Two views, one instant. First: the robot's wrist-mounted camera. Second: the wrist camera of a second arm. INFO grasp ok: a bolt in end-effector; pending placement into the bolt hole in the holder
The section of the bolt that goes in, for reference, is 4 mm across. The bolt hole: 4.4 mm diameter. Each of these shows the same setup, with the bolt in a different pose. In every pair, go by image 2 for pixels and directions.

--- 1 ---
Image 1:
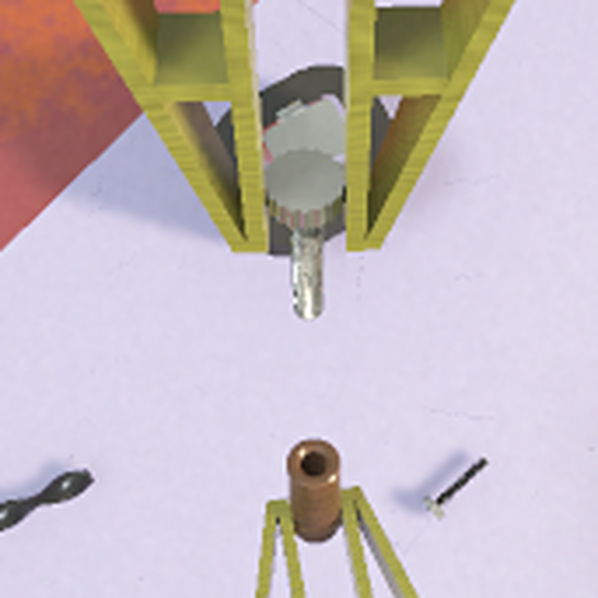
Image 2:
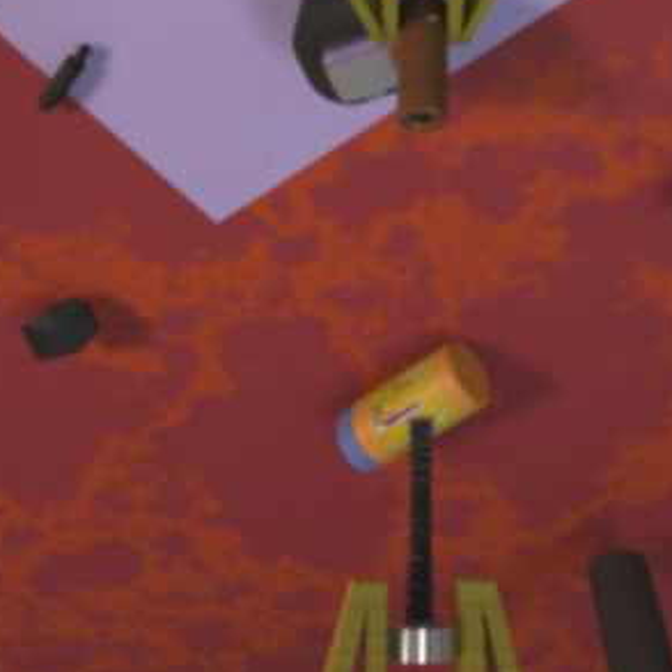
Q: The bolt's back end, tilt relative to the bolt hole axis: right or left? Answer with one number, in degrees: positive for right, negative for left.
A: 0.0

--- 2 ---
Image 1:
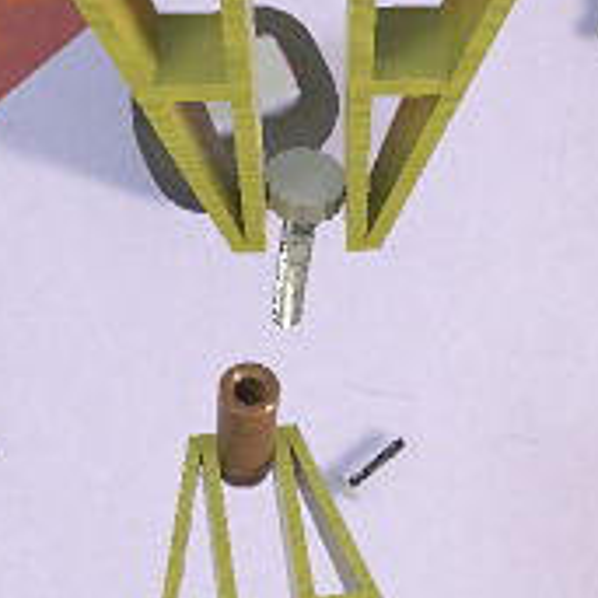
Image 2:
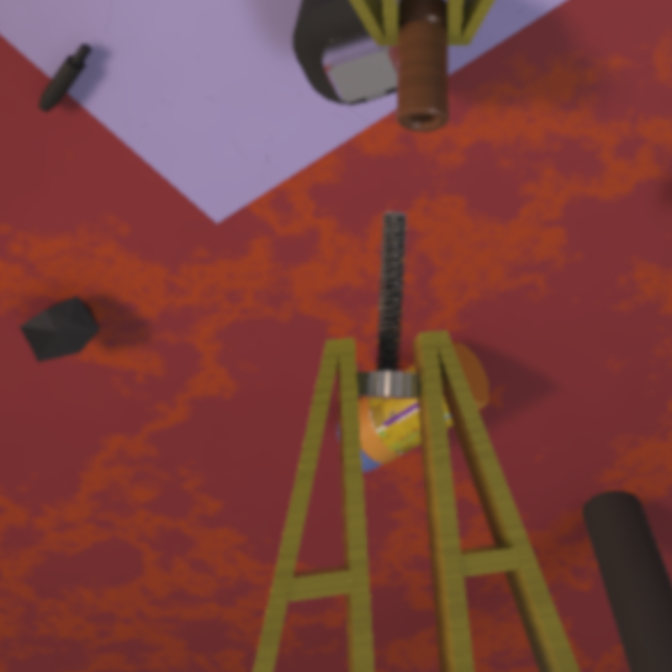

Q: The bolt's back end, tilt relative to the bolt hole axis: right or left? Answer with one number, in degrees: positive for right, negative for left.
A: -1.5
